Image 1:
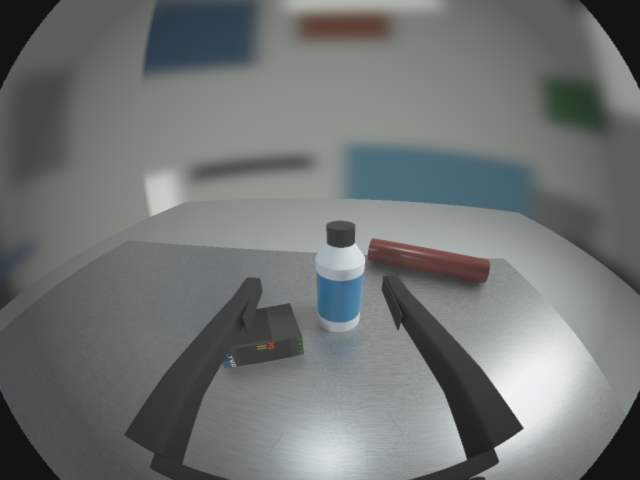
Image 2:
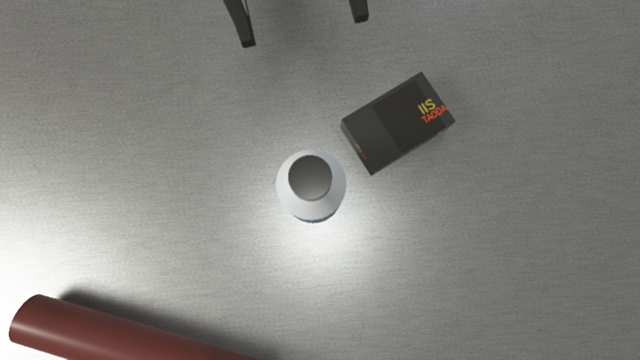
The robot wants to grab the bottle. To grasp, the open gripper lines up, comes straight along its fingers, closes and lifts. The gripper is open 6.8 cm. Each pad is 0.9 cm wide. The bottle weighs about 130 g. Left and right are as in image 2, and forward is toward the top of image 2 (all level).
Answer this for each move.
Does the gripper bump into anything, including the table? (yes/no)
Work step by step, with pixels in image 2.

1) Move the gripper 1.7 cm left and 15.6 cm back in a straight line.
Path of the gripper's tip: (305, 31) to (277, 272)
Height above the table: 11.4 cm to 11.4 cm
After 12.0 cm, a finger hits the bottle at (331, 175).
Answer: yes
